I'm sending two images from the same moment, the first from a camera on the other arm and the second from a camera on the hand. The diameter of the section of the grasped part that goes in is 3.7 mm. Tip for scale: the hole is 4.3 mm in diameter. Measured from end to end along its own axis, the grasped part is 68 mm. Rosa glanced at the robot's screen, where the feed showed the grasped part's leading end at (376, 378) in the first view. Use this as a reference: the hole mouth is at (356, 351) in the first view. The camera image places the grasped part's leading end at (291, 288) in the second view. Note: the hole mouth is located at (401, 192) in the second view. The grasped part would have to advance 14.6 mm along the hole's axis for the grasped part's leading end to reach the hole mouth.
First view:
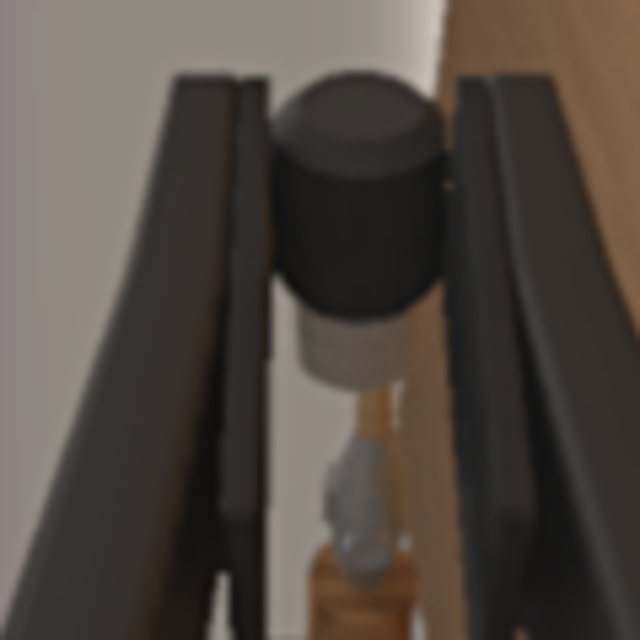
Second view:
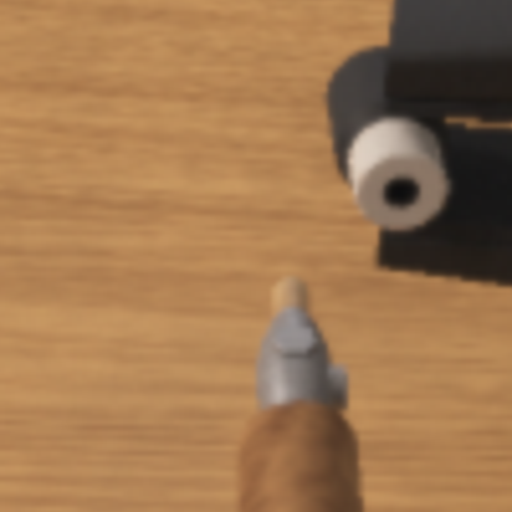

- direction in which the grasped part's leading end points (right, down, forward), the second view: [-0.02, -0.61, 0.79]
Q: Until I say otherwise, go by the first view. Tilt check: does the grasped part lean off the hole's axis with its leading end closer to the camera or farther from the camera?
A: closer
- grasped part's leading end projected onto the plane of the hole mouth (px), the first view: (379, 251)
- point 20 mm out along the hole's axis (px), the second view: (423, 296)
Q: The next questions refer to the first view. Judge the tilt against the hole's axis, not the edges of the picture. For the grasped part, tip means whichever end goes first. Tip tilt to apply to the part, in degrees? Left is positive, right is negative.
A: +2°
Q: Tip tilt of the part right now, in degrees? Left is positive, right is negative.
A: -2°
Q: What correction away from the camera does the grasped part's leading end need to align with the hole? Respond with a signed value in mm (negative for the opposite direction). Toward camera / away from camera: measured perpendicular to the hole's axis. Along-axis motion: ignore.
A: -13.3
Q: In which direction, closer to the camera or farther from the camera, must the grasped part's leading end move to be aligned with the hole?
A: closer
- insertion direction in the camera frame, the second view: [-0.06, -0.63, 0.78]
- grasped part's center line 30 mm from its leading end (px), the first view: (361, 597)
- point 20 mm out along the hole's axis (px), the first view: (353, 529)
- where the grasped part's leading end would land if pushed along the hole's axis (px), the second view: (282, 213)
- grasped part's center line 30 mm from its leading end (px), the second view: (299, 470)
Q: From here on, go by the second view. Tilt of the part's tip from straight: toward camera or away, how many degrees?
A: Away, 2°
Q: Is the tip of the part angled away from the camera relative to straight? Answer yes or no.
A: yes
